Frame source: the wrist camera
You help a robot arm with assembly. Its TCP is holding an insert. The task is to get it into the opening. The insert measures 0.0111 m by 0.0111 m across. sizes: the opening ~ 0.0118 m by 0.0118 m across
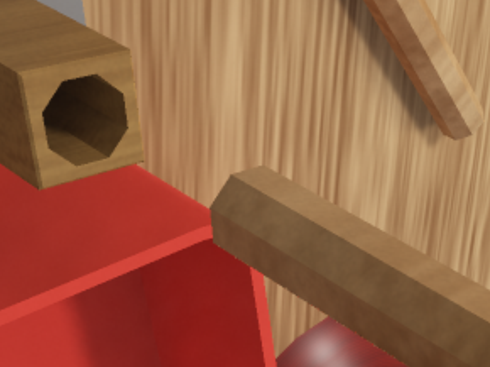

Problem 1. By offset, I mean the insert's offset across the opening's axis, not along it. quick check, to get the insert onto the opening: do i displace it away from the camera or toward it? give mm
toward the camera, 2.2 mm
